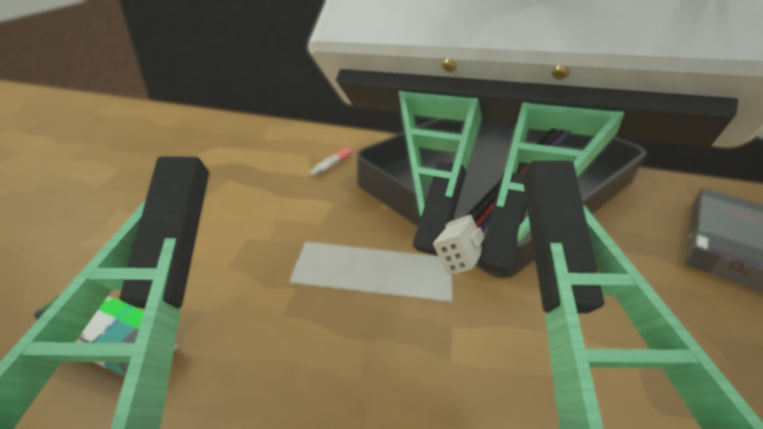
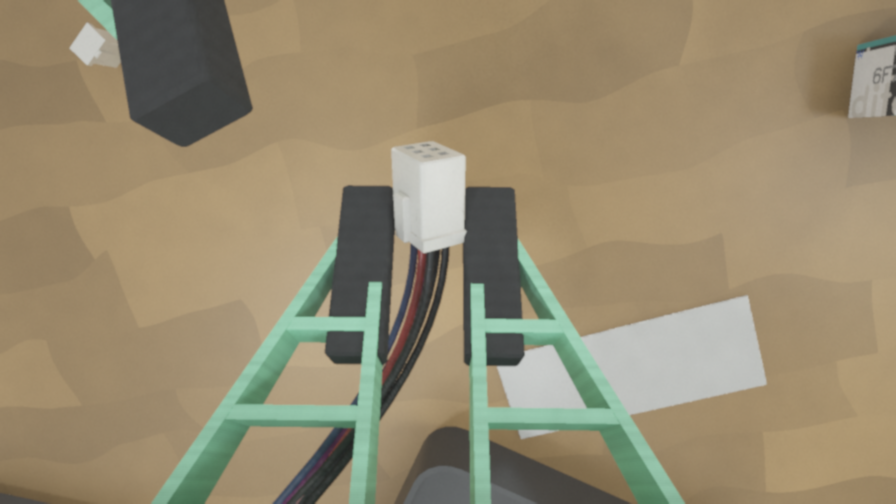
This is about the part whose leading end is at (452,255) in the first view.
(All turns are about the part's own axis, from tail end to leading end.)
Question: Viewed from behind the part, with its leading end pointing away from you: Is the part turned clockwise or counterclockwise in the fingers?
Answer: Clockwise
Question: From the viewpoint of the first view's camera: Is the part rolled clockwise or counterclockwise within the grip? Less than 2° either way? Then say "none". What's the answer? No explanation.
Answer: Counterclockwise
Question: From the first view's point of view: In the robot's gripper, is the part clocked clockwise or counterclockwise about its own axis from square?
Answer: Counterclockwise
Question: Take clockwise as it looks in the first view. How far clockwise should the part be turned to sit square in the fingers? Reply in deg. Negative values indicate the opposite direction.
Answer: 31
